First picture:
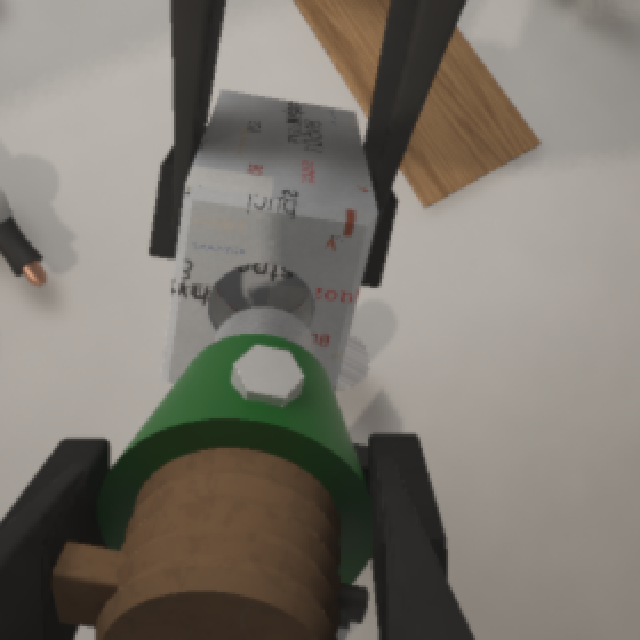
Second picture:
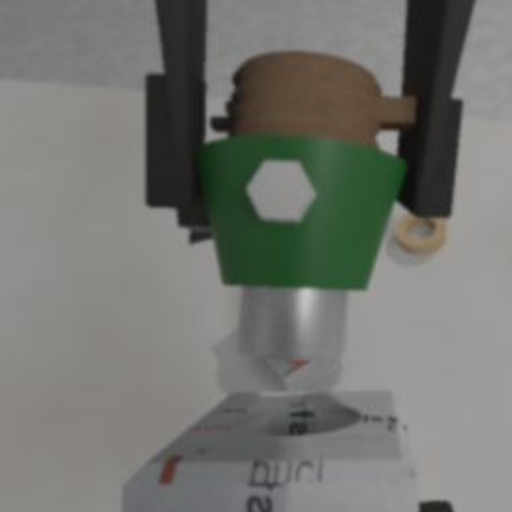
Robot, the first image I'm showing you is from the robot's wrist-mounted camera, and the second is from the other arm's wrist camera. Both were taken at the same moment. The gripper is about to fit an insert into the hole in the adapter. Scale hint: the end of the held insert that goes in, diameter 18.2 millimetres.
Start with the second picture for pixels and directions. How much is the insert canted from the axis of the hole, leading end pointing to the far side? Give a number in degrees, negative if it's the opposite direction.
-0.6
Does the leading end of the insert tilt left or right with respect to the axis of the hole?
Left
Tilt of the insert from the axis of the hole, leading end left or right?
Left
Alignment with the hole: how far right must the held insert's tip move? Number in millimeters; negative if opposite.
1
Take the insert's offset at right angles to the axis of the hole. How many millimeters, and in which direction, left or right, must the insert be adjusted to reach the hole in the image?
1 mm, right
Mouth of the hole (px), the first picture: (261, 308)
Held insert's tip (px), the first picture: (265, 346)
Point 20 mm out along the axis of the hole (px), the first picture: (253, 388)
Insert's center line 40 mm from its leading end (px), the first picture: (227, 587)
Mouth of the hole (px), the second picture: (299, 417)
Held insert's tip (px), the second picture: (291, 353)
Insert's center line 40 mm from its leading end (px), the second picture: (306, 123)
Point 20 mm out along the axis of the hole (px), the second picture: (300, 295)
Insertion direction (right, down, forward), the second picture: [0.01, 0.99, -0.14]
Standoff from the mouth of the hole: 10 mm
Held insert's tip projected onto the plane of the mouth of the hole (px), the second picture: (291, 418)
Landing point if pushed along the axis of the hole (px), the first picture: (268, 308)
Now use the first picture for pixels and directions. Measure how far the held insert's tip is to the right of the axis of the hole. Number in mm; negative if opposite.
1
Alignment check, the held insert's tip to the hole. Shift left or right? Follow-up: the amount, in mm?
Left, 1 mm
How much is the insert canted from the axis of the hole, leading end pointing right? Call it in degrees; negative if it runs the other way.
3.2
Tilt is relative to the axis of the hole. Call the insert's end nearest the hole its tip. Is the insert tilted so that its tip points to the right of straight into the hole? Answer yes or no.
yes
